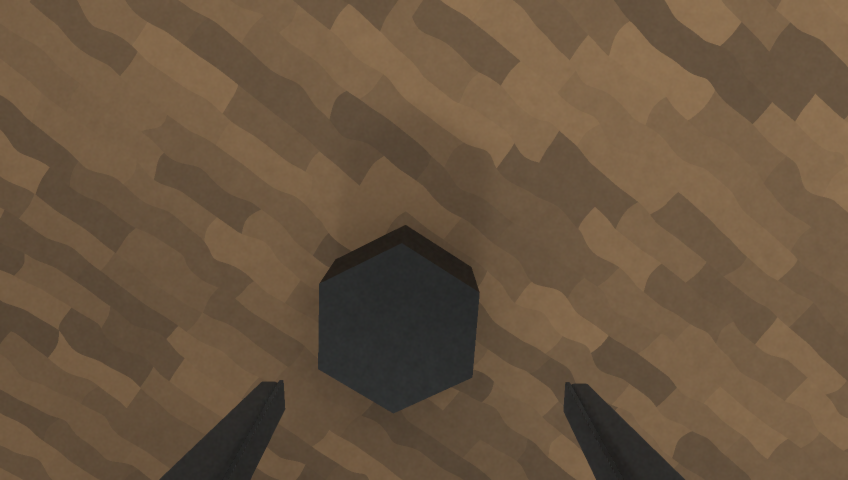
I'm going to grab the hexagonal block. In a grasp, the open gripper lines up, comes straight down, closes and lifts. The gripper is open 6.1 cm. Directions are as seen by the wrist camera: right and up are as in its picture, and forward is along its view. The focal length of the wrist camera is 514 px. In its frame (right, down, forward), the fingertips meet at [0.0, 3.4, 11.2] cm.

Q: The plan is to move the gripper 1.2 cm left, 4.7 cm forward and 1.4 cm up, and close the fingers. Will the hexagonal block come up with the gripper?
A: Yes.

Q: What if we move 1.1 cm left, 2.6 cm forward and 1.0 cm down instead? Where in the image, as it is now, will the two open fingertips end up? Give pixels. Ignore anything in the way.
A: [268, 401] and [495, 402]

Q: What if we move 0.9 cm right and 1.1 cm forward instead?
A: [334, 380] and [588, 382]

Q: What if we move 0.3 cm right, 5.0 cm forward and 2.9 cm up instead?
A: [335, 256] and [529, 257]
